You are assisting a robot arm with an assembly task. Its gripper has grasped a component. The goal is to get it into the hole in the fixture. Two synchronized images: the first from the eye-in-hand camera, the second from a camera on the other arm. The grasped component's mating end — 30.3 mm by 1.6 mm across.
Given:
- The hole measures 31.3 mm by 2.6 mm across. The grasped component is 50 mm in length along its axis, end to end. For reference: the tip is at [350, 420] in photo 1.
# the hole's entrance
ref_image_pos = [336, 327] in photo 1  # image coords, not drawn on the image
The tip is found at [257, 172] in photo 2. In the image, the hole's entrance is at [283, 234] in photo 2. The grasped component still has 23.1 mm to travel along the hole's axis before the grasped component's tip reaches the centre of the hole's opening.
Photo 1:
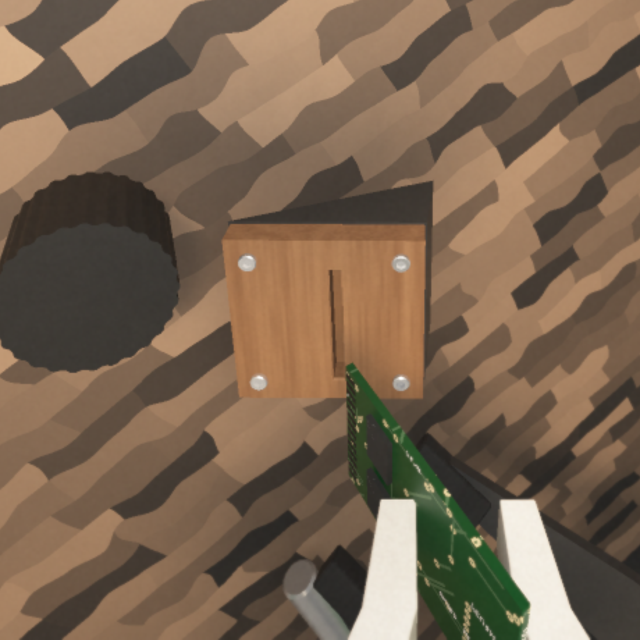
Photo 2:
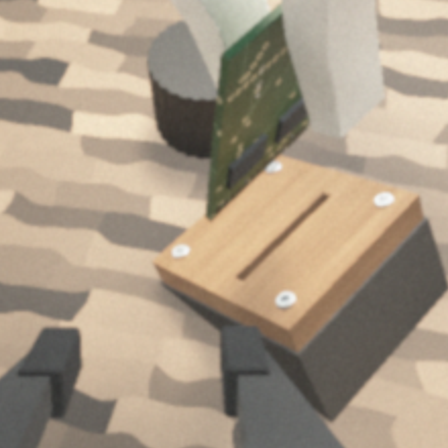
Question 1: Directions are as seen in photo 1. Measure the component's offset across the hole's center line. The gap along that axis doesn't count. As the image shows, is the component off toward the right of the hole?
Yes
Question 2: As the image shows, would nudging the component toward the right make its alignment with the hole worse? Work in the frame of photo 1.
Yes
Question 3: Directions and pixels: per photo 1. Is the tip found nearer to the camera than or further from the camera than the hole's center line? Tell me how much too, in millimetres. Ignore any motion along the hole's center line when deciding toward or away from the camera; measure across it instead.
Further, 3.6 mm
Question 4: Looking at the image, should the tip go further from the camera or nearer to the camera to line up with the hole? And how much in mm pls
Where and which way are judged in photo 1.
Nearer, 3.6 mm
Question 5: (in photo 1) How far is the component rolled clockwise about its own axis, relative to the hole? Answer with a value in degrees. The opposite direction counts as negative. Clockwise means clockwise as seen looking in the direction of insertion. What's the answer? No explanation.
0
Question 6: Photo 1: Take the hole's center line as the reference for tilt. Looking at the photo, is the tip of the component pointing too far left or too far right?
It's pointing too far left.
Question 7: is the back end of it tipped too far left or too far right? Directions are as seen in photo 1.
right
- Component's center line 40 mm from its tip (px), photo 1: [473, 607]
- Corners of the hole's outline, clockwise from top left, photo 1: [328, 271], [340, 271], [344, 379], [333, 379]
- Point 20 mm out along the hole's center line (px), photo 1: [326, 391]
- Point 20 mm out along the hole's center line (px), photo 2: [258, 166]
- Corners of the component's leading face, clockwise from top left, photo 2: [204, 217], [301, 125], [306, 129], [210, 222]
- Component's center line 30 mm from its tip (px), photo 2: [276, 82]
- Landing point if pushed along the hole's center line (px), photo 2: [287, 253]
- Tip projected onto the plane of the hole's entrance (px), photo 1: [358, 341]
